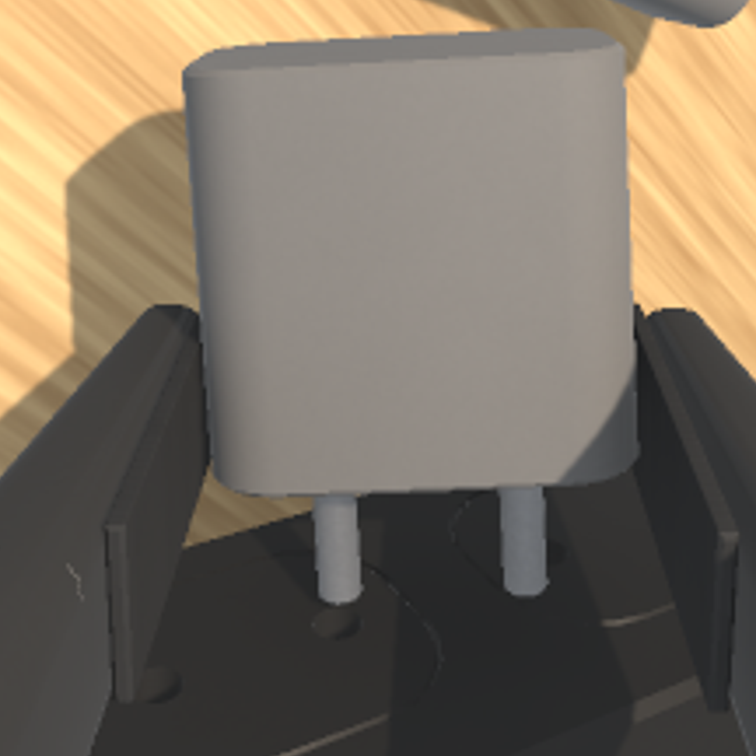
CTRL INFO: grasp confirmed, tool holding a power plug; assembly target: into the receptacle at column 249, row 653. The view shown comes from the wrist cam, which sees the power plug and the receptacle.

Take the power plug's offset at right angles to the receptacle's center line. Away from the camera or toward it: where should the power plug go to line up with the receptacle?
Toward it
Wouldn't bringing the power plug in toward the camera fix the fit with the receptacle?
Yes
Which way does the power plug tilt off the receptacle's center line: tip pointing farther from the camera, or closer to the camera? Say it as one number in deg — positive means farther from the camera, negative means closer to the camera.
-5
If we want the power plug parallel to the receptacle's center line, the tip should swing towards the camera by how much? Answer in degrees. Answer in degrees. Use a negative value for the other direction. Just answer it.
-5
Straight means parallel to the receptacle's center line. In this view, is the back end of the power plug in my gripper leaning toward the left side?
Yes
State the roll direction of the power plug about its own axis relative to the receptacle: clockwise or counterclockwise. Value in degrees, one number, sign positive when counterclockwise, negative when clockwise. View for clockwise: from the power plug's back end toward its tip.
-30
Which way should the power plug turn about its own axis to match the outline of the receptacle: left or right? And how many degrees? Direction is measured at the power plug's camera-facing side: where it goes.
Right, 30 degrees
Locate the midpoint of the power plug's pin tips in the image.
(432, 592)
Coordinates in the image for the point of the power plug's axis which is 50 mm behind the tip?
(406, 111)
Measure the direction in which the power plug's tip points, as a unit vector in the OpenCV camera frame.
[0.06, 0.99, 0.12]
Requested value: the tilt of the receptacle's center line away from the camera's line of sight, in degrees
53 degrees
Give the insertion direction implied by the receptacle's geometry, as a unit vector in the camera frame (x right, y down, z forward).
[0.00, 0.98, 0.21]
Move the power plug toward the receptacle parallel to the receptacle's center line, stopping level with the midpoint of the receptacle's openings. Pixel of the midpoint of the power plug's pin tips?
(432, 608)
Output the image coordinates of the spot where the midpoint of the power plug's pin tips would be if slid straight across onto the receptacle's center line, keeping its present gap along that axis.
(249, 636)
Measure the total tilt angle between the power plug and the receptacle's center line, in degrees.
6 degrees
